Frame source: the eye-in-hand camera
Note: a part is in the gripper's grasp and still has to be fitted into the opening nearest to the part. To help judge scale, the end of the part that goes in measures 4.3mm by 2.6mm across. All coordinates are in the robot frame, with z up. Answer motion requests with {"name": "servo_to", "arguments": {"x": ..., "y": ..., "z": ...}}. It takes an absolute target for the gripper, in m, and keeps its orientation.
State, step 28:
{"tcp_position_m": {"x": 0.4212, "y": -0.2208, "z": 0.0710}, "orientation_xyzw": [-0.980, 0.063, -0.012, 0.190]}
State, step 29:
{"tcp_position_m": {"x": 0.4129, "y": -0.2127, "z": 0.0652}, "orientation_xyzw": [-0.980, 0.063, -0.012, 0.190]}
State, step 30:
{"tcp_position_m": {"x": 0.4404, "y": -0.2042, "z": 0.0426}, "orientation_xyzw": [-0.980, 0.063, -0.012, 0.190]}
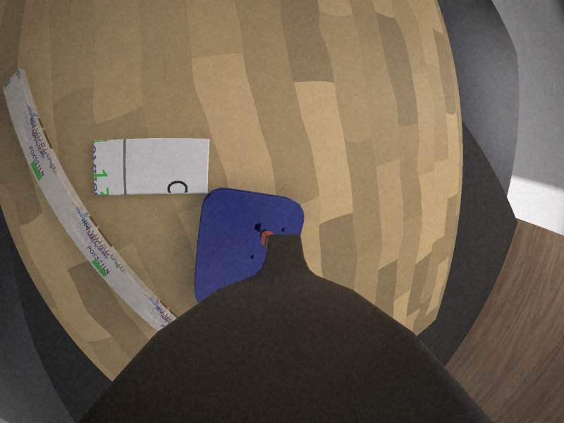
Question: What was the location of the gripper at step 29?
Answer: {"x": 0.4129, "y": -0.2127, "z": 0.0652}
